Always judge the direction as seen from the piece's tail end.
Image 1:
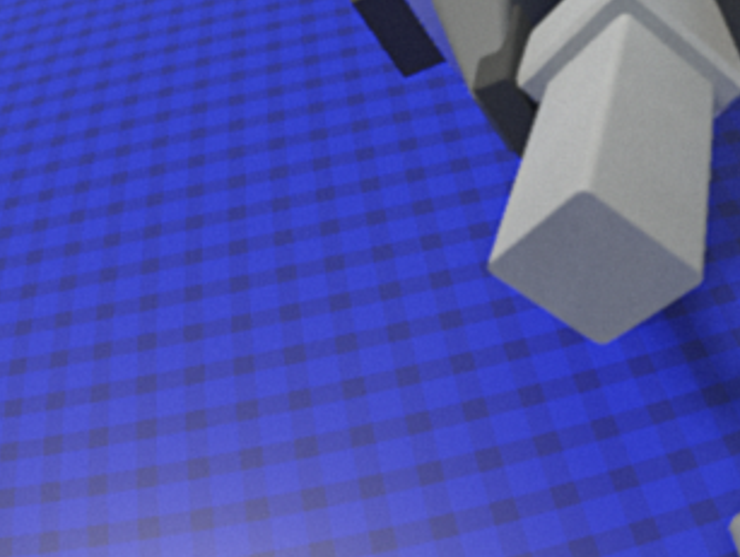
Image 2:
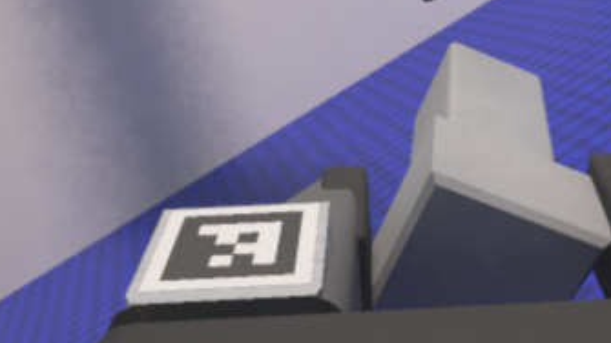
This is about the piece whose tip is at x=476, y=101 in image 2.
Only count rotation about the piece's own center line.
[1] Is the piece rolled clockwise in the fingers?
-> Yes
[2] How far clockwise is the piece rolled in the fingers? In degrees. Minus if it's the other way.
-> 24
